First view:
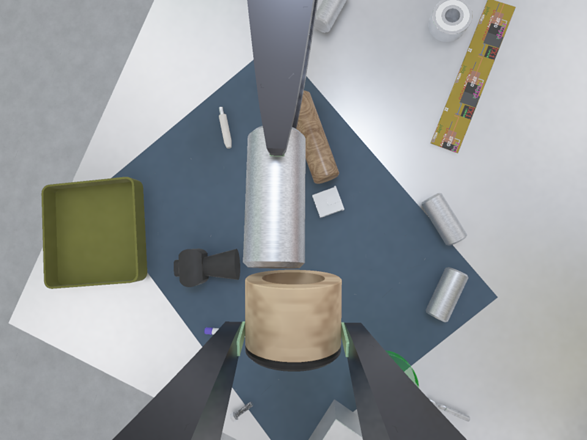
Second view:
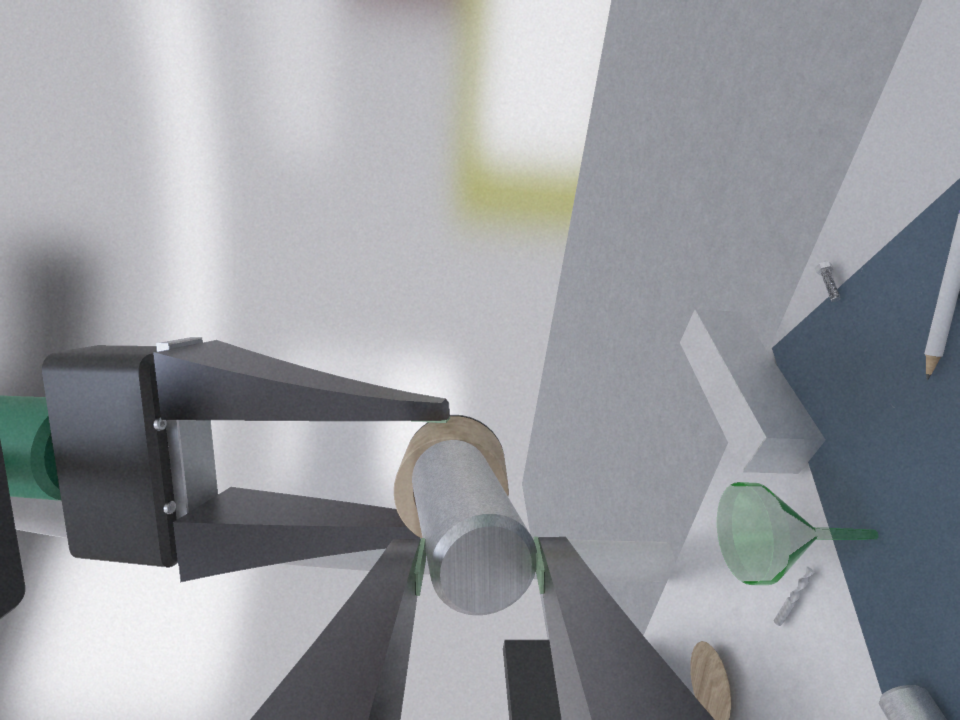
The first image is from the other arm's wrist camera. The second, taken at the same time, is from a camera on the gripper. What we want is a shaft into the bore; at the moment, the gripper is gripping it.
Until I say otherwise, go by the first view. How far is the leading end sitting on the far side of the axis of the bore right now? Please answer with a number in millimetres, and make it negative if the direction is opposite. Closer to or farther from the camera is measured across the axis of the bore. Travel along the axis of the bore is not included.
+0.3

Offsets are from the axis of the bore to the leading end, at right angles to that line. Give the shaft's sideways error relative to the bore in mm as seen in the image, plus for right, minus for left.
-8.0 mm

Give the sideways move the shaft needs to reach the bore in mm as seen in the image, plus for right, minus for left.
+8.0 mm

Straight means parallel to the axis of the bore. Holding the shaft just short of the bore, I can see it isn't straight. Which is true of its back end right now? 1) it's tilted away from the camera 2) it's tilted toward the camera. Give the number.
1

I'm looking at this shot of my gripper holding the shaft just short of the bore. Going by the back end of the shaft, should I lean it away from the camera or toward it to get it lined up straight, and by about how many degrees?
Toward the camera, 11°
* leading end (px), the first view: (273, 267)
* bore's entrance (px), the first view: (293, 277)
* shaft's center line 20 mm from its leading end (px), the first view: (274, 219)
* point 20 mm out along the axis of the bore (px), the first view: (293, 228)
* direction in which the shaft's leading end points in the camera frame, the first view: [-0.01, 0.98, -0.17]
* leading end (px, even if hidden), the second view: (450, 475)
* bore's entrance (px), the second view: (451, 493)
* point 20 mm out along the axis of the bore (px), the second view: (447, 520)
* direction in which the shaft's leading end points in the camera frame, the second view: [-0.20, -0.17, 0.97]
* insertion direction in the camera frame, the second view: [0.00, -0.17, 0.99]
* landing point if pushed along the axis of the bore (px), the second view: (450, 470)
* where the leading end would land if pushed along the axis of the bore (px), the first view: (273, 277)
